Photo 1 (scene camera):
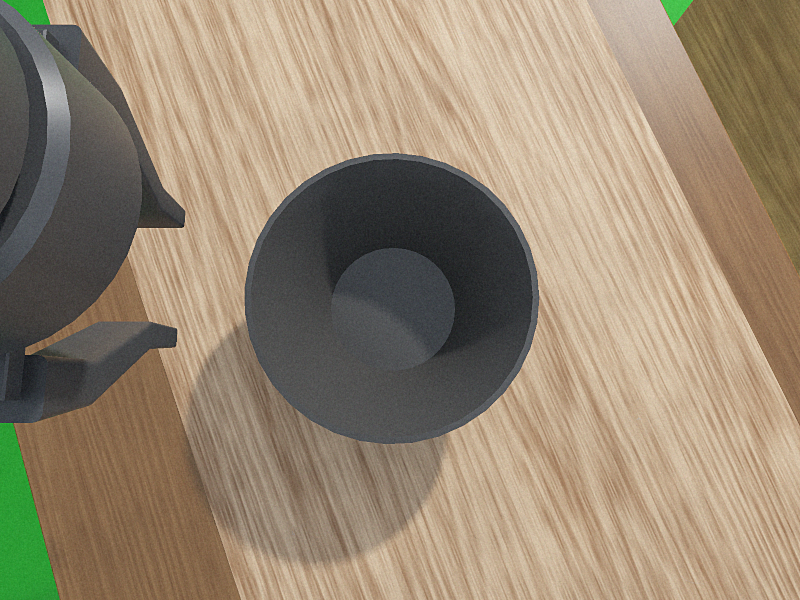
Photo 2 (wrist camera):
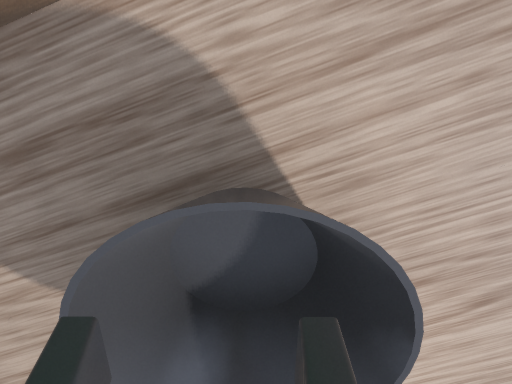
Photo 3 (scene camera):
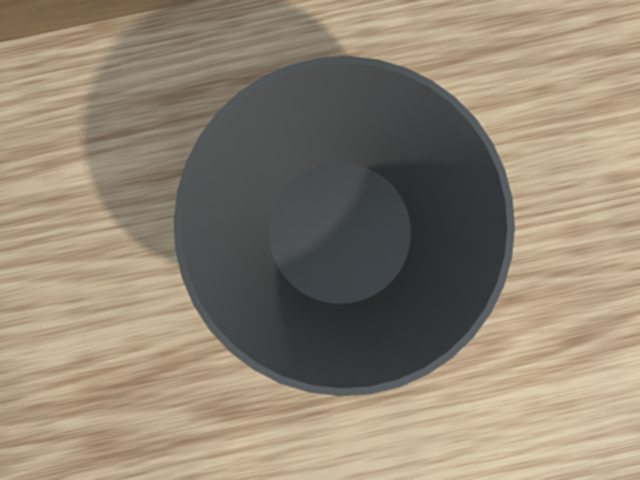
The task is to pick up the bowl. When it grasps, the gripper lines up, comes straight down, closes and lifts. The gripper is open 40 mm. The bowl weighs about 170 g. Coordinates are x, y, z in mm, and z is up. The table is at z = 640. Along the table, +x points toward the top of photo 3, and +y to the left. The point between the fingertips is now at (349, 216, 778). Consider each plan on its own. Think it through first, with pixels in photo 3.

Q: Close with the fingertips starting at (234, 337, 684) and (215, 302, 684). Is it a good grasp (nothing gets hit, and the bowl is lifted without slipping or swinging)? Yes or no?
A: Open fingertips: (112, 274) and (183, 313)
Their height above the table: 44 mm
Way in: a finger hits the bowl at (196, 303).
Answer: No

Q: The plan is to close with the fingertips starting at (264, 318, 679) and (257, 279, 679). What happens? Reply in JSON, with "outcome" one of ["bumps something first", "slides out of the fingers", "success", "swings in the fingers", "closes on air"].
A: Open fingertips: (155, 214) and (233, 227)
Their height above the table: 39 mm
Way in: clear.
The fingers overlap it by 24 mm from their tips.
Width at the pads: 19 mm
Once gripped, the pads press on it about 30° from head-on.
Weight: about 170 g
Center of mass: (341, 229), 70 mm horizontally from the middle of where it's gripped
That's more twist than the pads can resist.
Answer: {"outcome": "swings in the fingers"}
